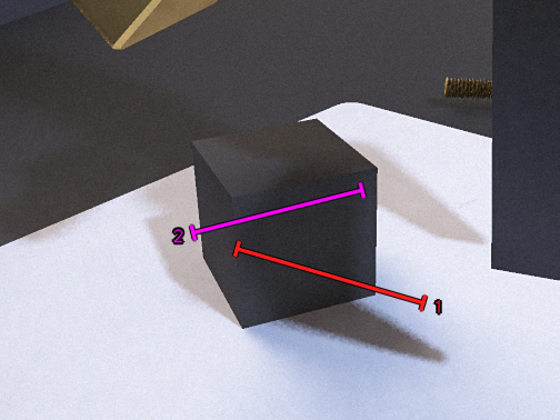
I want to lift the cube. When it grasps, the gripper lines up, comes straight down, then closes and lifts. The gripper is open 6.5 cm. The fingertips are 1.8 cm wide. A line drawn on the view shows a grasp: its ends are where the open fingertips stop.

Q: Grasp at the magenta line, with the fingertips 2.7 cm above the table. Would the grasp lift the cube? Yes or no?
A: Yes
